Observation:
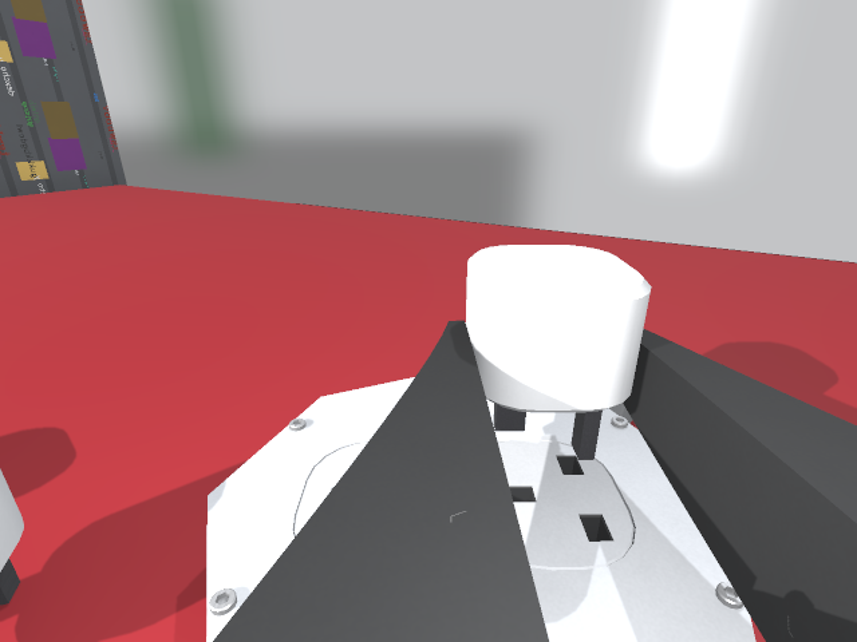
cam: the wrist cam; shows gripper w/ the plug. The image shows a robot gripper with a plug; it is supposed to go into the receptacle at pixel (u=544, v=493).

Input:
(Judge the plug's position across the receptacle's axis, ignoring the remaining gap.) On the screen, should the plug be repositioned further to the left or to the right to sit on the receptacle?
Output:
It should be repositioned further to the right.
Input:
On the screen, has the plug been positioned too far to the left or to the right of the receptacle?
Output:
It has been positioned too far to the left.
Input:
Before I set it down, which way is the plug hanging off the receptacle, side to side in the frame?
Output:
Left
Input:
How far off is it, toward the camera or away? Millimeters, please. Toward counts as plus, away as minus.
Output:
-14.4 mm
